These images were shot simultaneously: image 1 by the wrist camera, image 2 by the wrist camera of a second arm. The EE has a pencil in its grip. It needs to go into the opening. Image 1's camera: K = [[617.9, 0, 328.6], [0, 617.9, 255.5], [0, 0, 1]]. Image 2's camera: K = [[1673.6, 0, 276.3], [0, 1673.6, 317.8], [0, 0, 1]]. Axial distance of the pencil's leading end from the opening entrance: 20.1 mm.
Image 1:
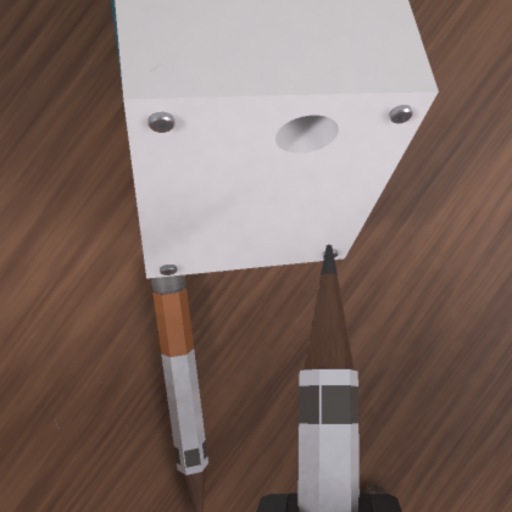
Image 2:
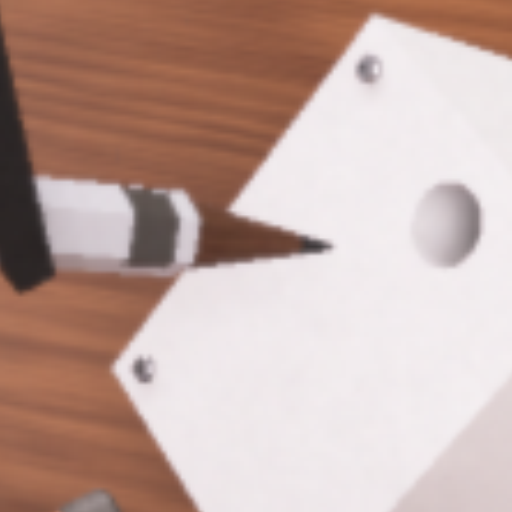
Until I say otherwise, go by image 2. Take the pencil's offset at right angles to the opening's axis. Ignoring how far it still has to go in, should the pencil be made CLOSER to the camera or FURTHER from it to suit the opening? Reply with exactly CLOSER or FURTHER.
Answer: CLOSER
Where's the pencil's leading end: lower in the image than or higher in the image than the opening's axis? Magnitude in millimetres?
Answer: lower, 5 mm
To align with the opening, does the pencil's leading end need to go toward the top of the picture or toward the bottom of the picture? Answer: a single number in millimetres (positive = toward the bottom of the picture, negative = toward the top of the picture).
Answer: -5
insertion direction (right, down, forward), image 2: [0.67, 0.07, 0.74]
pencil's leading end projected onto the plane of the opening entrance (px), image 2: (426, 262)
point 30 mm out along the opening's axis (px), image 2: (299, 197)
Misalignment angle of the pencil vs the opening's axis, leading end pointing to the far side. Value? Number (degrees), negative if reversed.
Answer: -13.9
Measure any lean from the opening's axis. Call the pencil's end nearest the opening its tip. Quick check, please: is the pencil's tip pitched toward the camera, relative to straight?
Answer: Yes
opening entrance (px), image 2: (446, 225)
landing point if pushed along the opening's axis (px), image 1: (308, 152)
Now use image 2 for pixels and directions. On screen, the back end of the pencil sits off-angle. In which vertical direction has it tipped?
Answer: Down
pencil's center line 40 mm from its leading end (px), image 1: (329, 478)
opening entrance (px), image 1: (307, 135)
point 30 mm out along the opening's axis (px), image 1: (340, 284)
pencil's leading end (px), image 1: (329, 245)
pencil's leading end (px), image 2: (331, 247)
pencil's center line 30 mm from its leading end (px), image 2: (122, 229)
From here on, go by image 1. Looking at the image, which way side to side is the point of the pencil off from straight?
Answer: Right
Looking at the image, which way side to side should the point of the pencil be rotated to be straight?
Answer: Left
